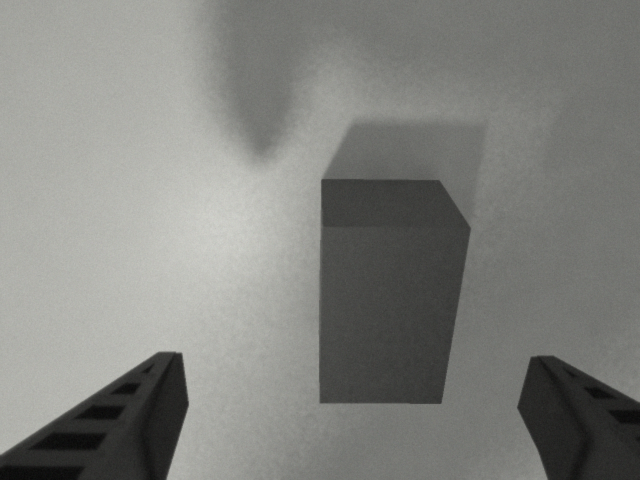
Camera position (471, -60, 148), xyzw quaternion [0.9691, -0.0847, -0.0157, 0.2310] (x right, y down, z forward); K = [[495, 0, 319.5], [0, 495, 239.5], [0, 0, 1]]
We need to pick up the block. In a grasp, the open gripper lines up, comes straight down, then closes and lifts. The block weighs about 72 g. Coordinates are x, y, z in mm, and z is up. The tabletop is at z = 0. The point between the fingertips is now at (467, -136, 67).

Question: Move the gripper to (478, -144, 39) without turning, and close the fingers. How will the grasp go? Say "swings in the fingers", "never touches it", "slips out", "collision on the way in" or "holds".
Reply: never touches it

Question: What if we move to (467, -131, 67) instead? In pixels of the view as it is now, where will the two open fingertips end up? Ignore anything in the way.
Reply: (179, 360) and (523, 363)

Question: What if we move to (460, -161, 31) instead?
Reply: (216, 361) and (455, 364)
